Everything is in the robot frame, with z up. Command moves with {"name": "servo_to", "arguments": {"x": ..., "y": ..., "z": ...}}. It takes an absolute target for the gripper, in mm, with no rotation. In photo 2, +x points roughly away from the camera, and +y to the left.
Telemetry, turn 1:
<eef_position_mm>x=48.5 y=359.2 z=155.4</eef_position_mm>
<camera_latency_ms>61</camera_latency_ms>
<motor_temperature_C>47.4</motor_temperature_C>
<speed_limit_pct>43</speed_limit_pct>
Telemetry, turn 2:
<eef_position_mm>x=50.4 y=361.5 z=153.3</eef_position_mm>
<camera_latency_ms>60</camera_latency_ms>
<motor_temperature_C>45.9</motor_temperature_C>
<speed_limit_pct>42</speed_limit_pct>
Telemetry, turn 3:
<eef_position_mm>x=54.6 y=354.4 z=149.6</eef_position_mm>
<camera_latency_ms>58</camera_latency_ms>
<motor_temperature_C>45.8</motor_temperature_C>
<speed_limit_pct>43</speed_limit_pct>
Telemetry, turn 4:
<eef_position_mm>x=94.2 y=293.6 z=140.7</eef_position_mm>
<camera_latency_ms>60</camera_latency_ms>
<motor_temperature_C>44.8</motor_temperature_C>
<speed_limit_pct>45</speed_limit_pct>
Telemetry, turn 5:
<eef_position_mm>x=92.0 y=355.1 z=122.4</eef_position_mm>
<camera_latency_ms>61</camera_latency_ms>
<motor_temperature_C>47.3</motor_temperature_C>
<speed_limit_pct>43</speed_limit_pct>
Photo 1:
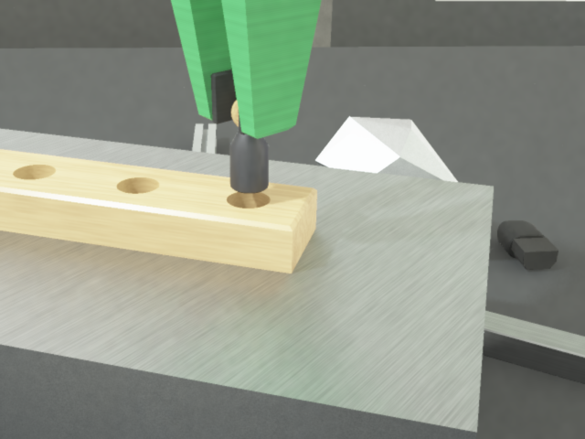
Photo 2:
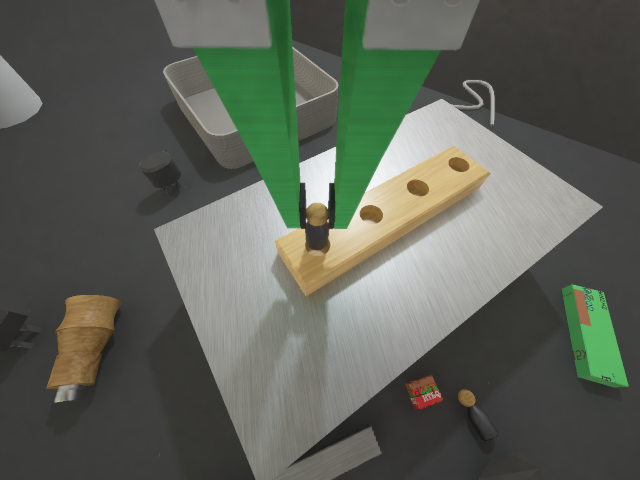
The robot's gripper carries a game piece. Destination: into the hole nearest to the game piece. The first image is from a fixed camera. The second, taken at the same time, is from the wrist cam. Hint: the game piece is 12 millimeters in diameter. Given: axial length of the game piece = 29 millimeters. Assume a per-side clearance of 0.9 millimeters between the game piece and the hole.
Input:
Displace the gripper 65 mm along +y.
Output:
{"name": "servo_to", "arguments": {"x": 92.0, "y": 420.1, "z": 122.4}}

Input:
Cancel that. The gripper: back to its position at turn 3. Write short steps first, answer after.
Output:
Now at x=92.0 y=355.1 z=122.4
Move by x=-37.4 y=-0.7 z=27.2
x: 92.0 - 37.4 = 54.6
y: 355.1 - 0.7 = 354.4
z: 122.4 + 27.2 = 149.6
Answer: {"name": "servo_to", "arguments": {"x": 54.6, "y": 354.4, "z": 149.6}}
